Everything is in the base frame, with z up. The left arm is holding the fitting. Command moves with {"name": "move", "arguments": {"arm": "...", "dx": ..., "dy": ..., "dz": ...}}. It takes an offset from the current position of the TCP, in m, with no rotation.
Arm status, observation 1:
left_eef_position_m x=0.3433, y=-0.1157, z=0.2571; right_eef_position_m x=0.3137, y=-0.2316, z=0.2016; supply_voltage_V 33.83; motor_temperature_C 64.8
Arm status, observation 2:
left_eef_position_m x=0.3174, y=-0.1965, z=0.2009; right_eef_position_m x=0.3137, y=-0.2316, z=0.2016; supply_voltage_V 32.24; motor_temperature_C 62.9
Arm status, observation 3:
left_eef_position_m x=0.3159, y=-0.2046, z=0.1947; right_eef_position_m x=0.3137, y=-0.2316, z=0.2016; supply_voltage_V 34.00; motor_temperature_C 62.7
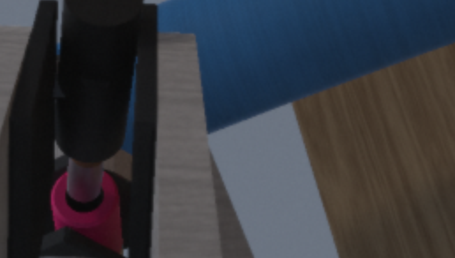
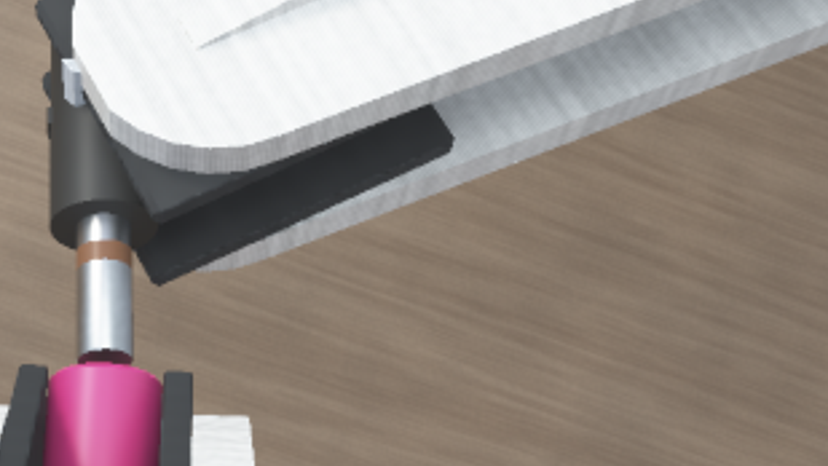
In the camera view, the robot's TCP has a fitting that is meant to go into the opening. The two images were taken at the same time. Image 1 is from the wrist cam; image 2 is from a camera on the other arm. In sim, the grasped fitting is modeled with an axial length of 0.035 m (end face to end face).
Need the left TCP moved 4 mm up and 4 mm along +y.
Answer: {"name": "move", "arguments": {"arm": "left", "dx": 0.0000, "dy": 0.0040, "dz": 0.0040}}
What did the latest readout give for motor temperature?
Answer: 62.7 C
